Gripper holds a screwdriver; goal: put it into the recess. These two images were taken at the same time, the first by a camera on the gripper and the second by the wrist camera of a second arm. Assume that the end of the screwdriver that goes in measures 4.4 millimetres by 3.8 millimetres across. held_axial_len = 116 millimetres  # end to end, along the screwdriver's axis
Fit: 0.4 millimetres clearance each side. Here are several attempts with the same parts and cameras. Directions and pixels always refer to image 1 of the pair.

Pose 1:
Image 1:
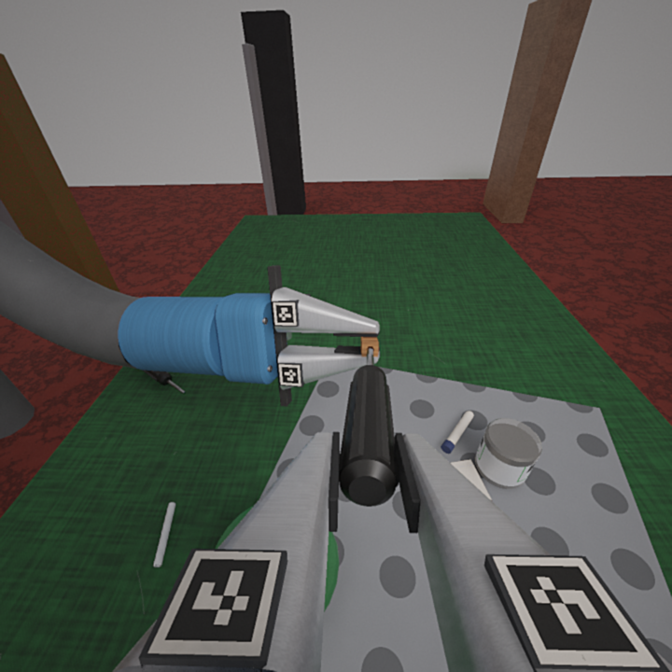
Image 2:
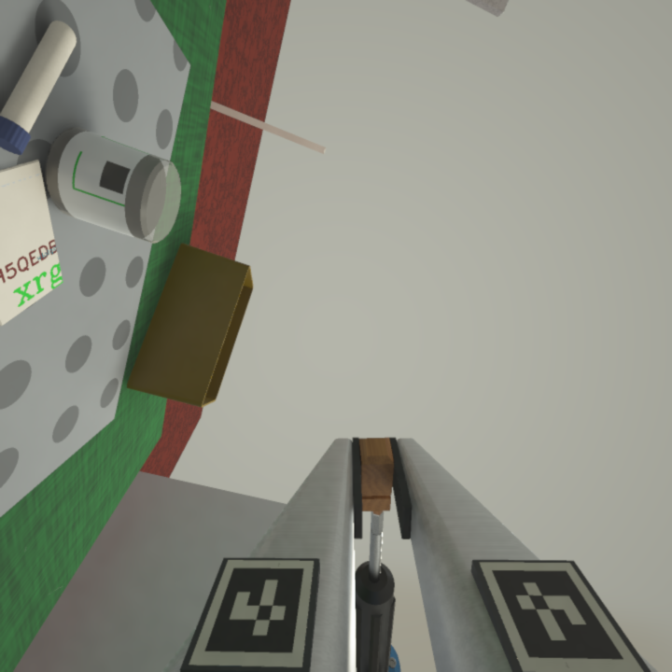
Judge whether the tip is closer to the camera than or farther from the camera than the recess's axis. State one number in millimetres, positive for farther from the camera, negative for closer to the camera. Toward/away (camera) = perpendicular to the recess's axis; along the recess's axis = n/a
-1.4
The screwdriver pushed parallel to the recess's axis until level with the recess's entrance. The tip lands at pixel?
(369, 347)
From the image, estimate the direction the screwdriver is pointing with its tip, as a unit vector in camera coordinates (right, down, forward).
[0.10, -0.30, 0.95]
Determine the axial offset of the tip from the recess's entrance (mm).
6.9

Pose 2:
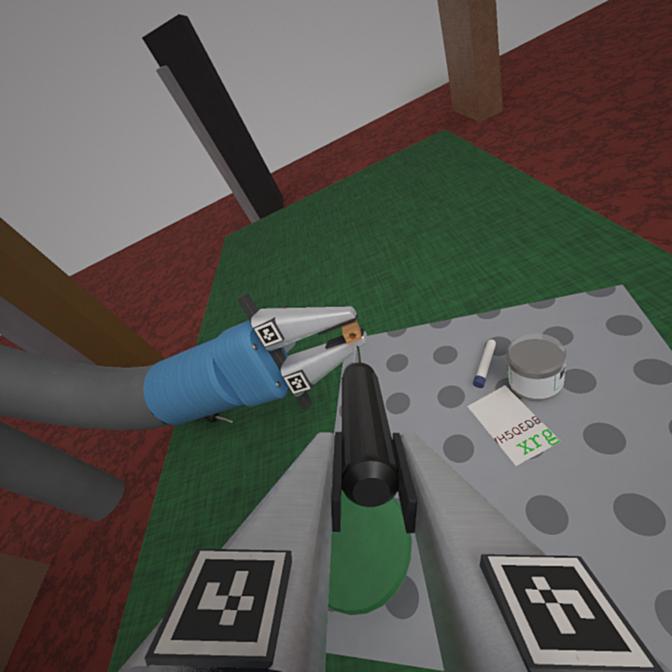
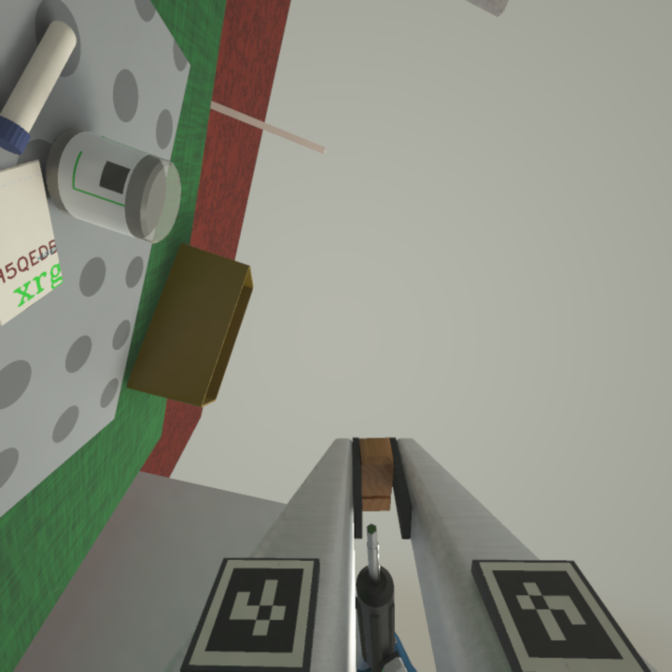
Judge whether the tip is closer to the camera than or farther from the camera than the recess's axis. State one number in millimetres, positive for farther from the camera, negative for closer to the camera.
-0.1
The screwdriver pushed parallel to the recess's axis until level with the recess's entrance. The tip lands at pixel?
(354, 335)
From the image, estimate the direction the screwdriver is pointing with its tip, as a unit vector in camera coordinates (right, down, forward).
[0.01, -0.32, 0.95]
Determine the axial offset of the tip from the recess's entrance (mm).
20.1
